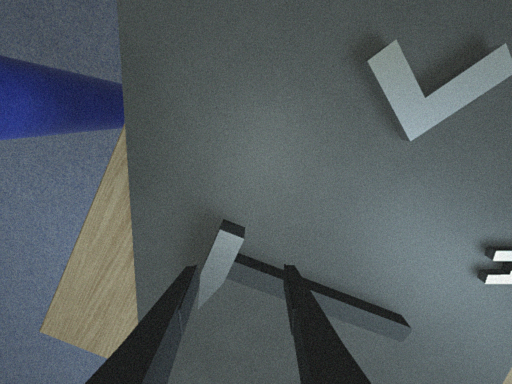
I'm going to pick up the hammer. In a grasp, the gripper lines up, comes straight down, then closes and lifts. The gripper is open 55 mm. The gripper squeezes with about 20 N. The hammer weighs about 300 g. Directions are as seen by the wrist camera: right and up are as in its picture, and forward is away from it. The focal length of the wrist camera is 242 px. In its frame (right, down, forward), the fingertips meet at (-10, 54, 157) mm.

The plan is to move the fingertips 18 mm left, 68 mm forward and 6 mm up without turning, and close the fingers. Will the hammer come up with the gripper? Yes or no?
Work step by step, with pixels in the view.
Open fingertips: (196, 243) and (256, 242)
Their height above the table: 7 mm
Way in: clear.
The fingers overlap it by 15 mm from their tips.
Width at the pads: 31 mm
Once gripped, the pads press on it head-on.
Weight: about 300 g
Center of mass: (233, 264), 22 mm horizontally from the middle of where it's gripped
The pads can hold that.
Answer: Yes

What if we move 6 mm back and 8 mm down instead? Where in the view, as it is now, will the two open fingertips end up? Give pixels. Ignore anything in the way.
(196, 291) and (284, 290)

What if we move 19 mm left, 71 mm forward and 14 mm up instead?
(196, 234) and (254, 234)
